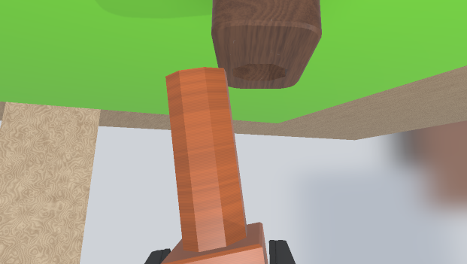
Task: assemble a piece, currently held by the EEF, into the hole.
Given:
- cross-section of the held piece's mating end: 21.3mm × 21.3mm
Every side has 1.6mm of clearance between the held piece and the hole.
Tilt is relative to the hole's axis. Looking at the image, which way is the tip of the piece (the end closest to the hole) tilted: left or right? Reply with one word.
left
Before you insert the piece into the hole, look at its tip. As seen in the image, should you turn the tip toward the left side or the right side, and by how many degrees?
The right side, 9 degrees
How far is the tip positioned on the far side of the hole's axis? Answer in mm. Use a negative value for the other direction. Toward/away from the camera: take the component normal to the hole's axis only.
-19
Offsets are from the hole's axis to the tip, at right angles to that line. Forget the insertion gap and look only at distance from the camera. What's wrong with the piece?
Too close to the camera.
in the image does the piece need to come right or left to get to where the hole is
right
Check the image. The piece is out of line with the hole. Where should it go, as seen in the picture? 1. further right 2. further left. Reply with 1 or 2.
1
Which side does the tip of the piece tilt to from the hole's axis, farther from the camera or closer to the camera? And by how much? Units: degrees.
closer, 6 deg
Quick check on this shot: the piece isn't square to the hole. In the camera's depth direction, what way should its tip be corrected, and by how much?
Away from the camera, 6°
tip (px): (197, 74)
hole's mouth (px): (259, 72)
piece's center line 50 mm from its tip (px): (213, 208)
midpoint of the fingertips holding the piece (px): (221, 250)
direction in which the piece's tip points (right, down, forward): [-0.17, -0.97, 0.17]
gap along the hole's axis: 8 mm
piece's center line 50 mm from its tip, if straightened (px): (189, 213)
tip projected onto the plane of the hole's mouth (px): (198, 56)
